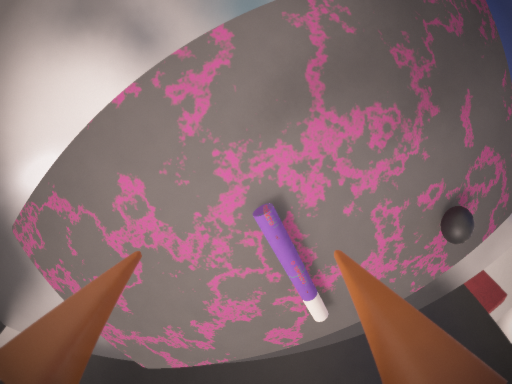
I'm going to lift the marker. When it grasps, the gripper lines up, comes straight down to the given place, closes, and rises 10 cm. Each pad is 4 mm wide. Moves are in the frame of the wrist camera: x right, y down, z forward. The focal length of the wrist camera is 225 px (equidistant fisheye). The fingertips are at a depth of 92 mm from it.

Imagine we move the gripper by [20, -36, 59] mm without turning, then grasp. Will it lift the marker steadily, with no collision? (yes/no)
no

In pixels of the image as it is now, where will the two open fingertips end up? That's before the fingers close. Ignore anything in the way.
[208, 181] and [333, 178]

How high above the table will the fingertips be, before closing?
8 mm
